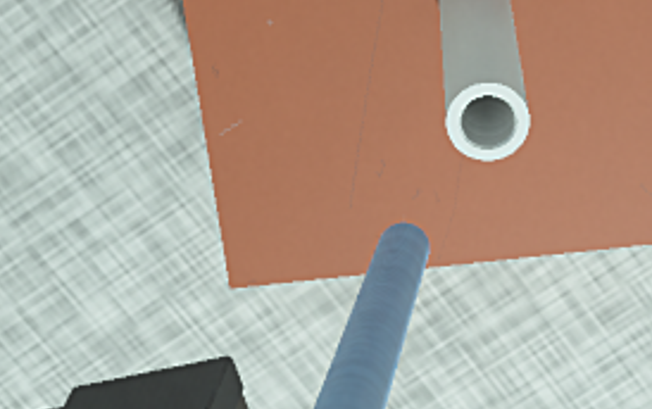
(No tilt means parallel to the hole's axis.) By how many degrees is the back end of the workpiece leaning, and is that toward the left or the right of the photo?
4°, toward the left.

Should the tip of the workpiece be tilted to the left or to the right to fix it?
The tip should be tilted to the left.

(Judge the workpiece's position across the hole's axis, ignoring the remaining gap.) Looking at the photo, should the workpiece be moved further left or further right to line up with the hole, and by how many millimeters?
Further right, 11.8 mm

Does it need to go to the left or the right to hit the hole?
right

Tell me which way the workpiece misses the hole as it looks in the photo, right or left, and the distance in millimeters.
Left, 11.8 millimeters

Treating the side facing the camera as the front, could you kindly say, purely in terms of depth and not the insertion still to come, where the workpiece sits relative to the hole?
Behind it

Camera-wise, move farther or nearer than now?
Nearer

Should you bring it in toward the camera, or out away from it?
In toward the camera

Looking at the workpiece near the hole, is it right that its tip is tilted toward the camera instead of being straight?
No

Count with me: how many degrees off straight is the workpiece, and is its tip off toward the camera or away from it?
11 degrees, away from the camera.

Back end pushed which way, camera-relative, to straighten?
Away from the camera.
